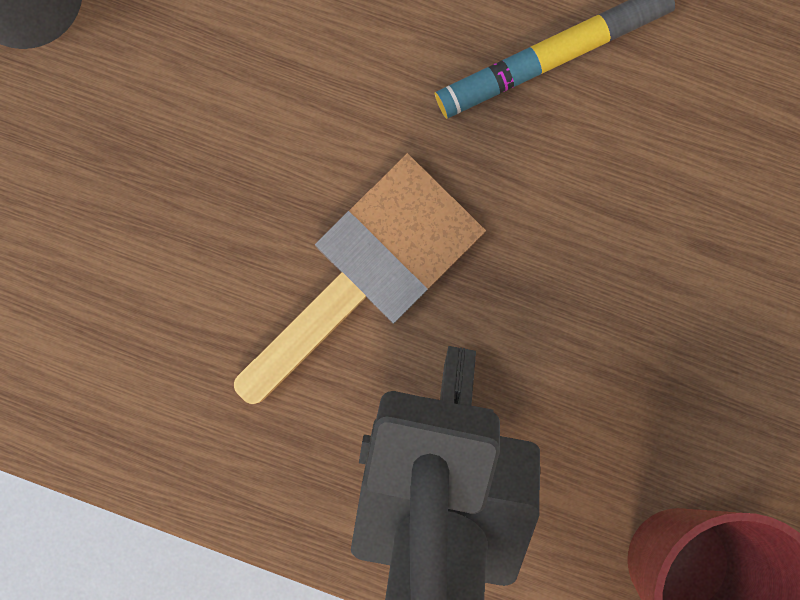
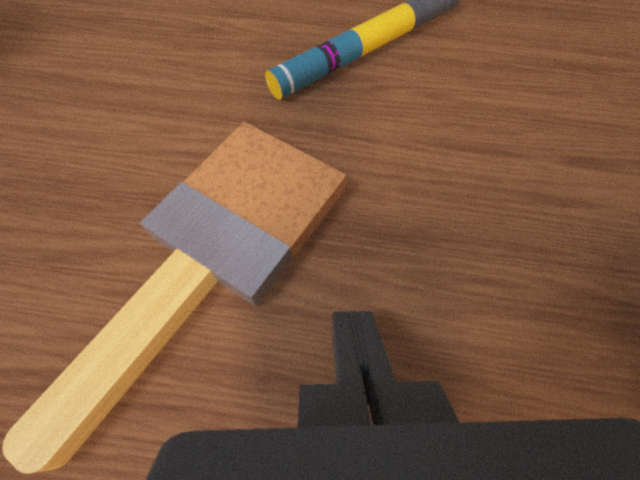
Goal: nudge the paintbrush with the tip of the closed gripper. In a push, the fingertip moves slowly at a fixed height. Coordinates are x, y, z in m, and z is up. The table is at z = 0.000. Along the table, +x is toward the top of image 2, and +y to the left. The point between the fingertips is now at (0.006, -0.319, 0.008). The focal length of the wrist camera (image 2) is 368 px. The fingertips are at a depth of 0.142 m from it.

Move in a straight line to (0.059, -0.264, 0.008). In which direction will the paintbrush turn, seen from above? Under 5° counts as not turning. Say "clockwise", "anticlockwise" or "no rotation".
anticlockwise

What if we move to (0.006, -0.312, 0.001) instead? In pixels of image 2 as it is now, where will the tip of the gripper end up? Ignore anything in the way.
(334, 332)

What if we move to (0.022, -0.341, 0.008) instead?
(405, 288)
